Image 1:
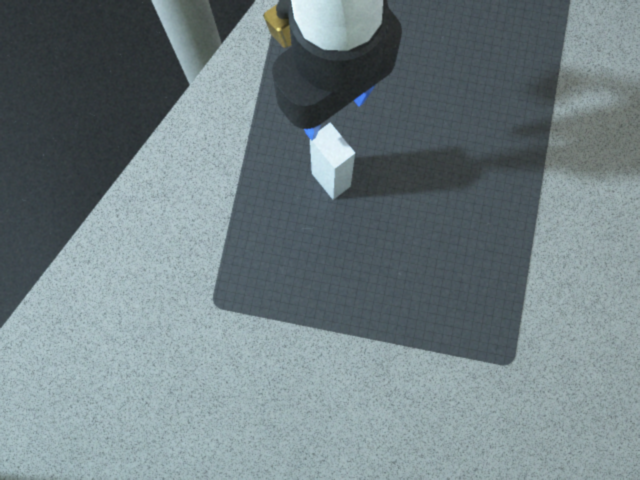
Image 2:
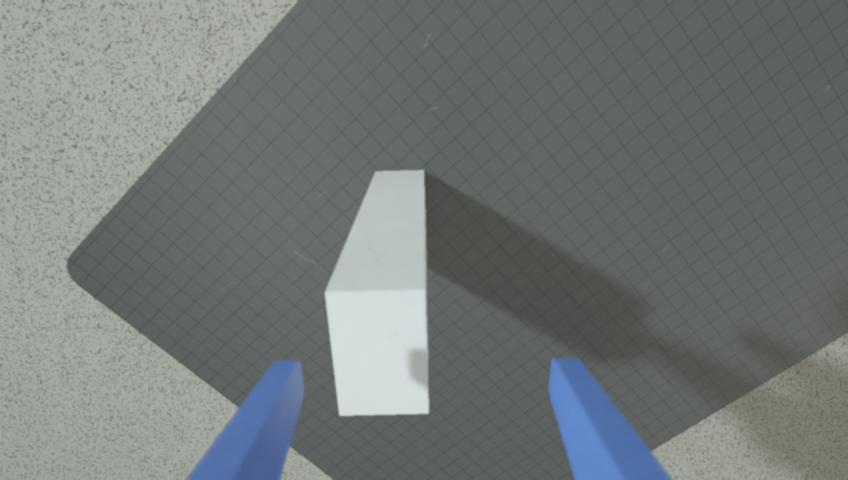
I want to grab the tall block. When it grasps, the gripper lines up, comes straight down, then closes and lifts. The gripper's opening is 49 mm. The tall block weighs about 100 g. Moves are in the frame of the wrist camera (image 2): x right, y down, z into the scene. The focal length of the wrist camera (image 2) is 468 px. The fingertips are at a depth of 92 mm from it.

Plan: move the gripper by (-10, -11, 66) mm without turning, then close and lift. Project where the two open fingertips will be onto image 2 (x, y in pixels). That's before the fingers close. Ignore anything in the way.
(322, 287) and (468, 285)

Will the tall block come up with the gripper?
Yes

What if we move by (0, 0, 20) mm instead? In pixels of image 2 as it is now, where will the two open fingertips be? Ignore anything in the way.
(323, 351) and (527, 349)

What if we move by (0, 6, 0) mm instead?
(302, 406) and (550, 404)

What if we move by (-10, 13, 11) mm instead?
(271, 419) and (493, 417)

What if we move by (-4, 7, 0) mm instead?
(283, 413) and (531, 411)
